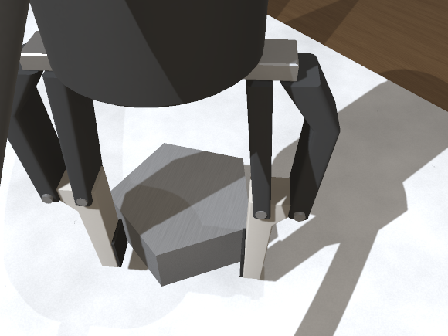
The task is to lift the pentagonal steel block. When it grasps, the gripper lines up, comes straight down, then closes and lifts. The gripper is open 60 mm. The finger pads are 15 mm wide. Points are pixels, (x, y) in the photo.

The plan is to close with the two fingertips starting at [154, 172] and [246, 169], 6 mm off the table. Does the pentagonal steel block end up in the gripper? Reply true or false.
false
